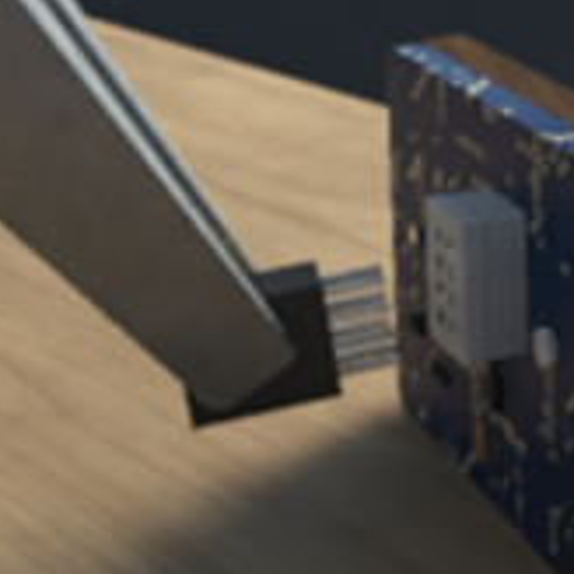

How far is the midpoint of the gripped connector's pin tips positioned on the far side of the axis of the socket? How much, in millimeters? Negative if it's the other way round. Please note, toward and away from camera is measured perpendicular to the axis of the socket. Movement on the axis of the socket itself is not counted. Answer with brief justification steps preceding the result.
Leading end at [390, 314], socket at [445, 281]
Gap along the axis ≈ 8.9 mm
Pushed straight in, it lands at [437, 304]
Its miss has a component of 11.9 px away from the camera
Scale that way ≈ 2.0 px/mm
Offset = 11.9 / 2.0 = 6.0 mm
So: 6.0

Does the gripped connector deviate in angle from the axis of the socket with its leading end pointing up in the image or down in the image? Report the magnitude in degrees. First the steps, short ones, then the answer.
Leading end at [390, 314]
10 mm back along its center line: [333, 326]
If it were straight, that would be at [335, 324]
The difference has a component of 1.5 px down in the image
At about 5.82 px/mm, that's 1.5 / 5.82 = 0.3 mm
Its rear end leans asin(0.3 / 10) = 2° that way, so its leading end points up in the image
So: 2° up

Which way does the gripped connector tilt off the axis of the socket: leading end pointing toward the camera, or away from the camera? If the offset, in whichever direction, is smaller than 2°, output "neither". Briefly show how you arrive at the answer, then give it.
Leading end at [390, 314]
10 mm back along its center line: [333, 326]
If it were straight, that would be at [335, 324]
The difference has a component of 4.1 px away from the camera
At about 1.67 px/mm, that's 4.1 / 1.67 = 2.5 mm
Its rear end leans asin(2.5 / 10) = 14° that way, so its leading end points toward the camera
So: toward

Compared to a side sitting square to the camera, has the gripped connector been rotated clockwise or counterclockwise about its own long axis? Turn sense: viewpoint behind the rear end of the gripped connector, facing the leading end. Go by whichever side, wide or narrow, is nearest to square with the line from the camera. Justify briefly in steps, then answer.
Across its leading end, its midline runs from [382, 270] to [397, 356]
Square to the camera, that would run from [380, 267] to [400, 361]
So it's rolled about 25° clockwise
So: clockwise
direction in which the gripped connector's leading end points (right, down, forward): [0.96, -0.19, 0.22]
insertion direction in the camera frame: [0.88, -0.13, 0.45]
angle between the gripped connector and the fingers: 64°
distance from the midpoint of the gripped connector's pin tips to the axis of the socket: 7.1 mm
